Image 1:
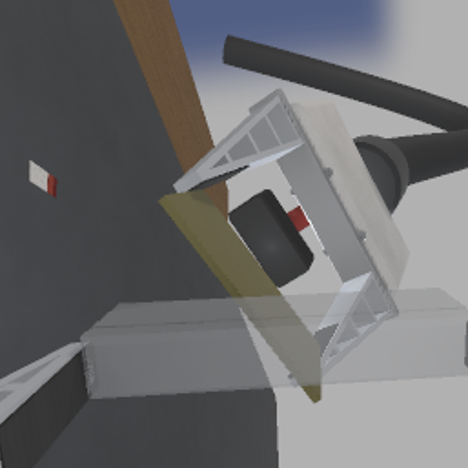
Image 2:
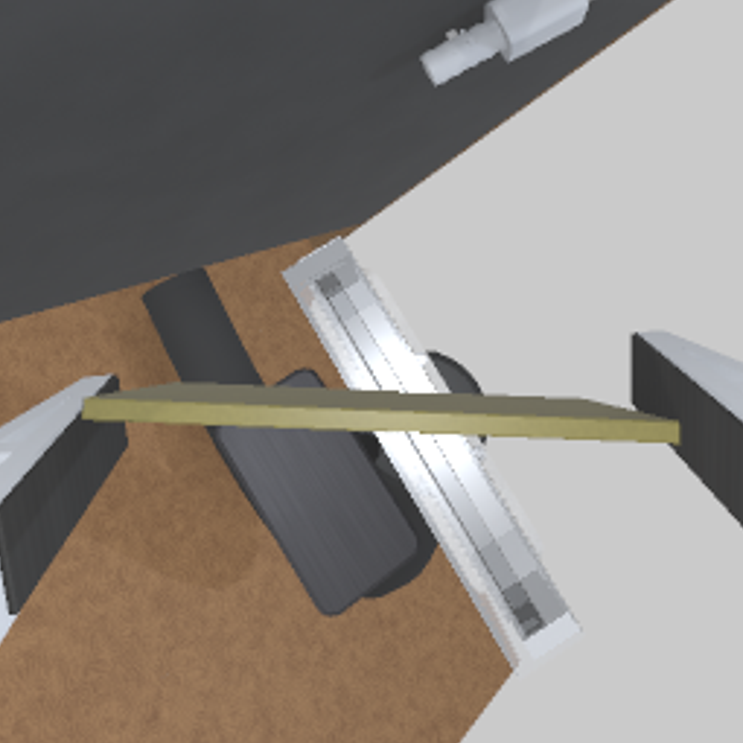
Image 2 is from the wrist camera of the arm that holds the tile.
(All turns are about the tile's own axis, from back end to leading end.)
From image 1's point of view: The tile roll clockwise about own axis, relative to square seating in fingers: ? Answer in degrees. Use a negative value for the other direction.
-6.8
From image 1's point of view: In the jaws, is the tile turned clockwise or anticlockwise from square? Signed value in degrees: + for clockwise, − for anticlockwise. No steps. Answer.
-6.8
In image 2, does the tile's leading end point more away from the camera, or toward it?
away
